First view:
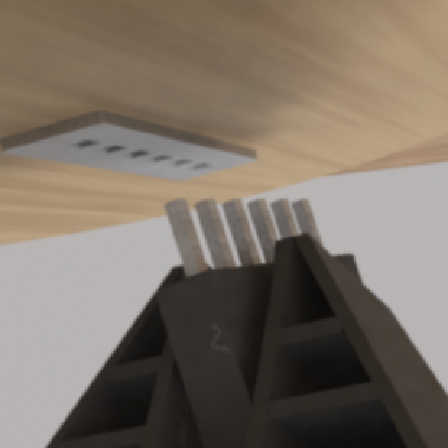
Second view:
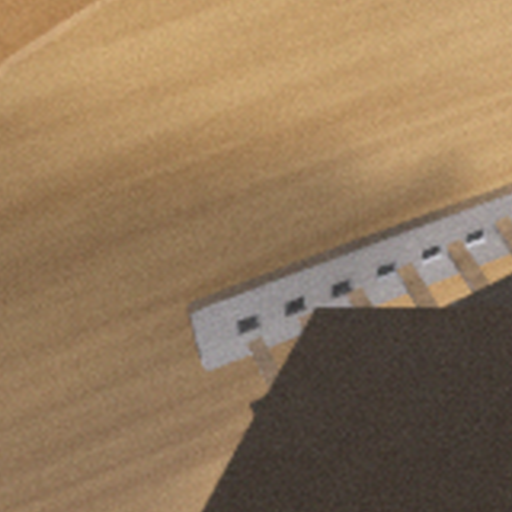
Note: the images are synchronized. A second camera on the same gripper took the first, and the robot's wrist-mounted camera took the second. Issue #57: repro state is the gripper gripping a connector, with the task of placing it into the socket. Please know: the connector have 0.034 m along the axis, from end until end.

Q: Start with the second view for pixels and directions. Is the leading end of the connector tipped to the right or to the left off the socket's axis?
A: Left

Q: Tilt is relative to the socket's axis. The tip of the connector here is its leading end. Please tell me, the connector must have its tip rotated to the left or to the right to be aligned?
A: To the right.

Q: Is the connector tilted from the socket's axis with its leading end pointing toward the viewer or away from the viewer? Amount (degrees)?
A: 6° away

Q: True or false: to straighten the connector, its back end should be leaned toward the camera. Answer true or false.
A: false

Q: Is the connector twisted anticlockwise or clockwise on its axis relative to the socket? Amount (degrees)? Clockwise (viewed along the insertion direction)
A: 7° anticlockwise

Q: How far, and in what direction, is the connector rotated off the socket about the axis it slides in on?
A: 7 degrees counterclockwise

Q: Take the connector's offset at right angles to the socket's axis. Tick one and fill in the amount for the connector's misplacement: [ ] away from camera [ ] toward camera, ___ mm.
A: Toward camera, 10.6 mm

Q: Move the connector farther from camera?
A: Yes
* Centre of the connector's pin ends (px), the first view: (243, 201)
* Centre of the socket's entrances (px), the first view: (147, 156)
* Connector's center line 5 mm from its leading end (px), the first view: (258, 246)
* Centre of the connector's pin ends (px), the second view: (380, 282)
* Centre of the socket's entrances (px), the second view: (365, 279)
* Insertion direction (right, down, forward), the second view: [-0.48, -0.77, 0.42]
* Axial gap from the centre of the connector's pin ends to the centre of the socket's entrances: 7.5 mm
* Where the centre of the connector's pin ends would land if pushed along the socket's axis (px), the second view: (348, 222)
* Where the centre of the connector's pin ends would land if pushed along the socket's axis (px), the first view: (229, 131)
